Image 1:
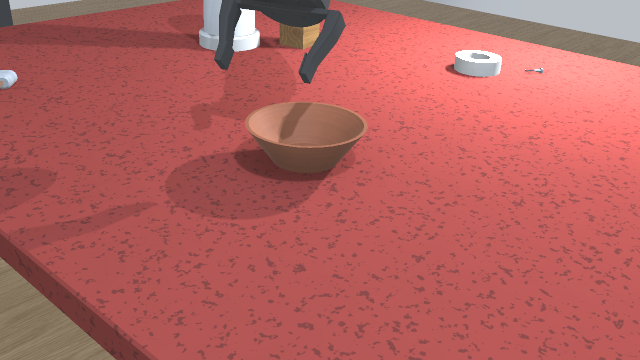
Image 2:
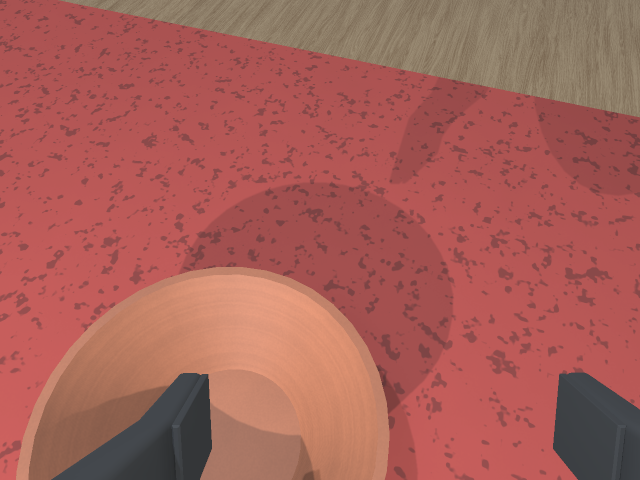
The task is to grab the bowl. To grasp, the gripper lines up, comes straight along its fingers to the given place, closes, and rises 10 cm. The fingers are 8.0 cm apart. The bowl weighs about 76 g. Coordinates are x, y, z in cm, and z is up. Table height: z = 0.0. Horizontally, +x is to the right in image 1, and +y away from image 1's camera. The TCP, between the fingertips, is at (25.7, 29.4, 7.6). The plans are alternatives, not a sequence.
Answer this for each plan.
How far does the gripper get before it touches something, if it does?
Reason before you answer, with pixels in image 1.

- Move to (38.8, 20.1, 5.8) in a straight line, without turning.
Path of the gripper's tip: (261, 71) to (412, 132)
Height above the table: 7.6 cm to 5.8 cm
Nothing is in the way.
Answer: All the way

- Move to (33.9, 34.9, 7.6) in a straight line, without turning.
Path of the gripper's tip: (261, 71) to (347, 57)
Height above the table: 7.6 cm to 7.6 cm
Nothing is in the way.
Answer: All the way
